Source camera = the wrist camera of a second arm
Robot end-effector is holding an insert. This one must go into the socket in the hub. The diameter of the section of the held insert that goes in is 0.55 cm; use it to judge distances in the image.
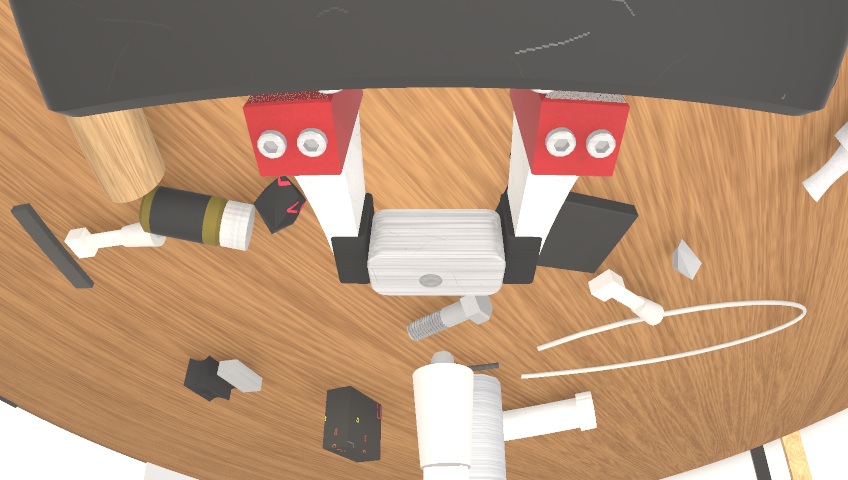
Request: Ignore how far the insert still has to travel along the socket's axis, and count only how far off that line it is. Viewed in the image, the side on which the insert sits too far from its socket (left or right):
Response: Right
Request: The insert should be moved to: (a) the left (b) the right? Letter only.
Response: a
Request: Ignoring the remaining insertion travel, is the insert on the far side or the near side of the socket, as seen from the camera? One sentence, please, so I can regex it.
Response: It is on the far side.
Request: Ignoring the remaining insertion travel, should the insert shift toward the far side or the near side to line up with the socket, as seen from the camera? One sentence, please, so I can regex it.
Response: It should shift toward the near side.
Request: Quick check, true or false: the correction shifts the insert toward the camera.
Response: True
